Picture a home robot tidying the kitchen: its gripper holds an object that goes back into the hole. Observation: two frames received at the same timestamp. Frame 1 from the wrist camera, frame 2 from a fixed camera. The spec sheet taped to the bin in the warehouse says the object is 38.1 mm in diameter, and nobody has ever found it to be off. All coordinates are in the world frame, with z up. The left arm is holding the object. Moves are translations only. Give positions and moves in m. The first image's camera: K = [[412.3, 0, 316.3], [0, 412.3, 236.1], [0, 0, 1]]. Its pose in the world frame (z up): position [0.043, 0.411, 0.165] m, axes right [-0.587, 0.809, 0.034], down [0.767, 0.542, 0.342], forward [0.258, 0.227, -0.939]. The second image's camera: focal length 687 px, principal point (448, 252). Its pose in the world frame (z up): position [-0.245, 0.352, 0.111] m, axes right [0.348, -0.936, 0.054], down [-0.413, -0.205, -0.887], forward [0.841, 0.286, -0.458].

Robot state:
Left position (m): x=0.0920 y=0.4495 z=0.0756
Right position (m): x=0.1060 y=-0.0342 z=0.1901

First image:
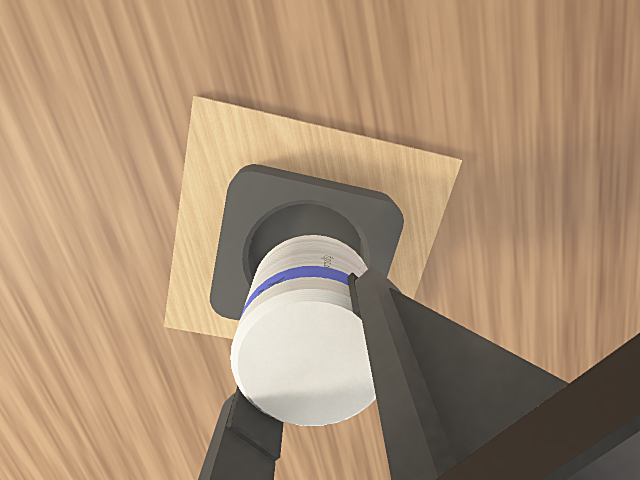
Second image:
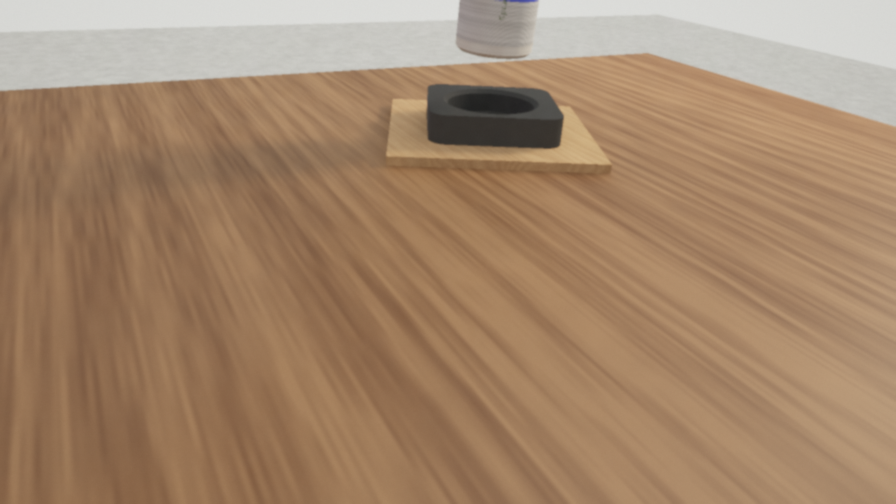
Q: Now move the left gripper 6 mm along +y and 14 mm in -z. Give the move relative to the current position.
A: x=0.0000 y=0.0060 z=-0.0140
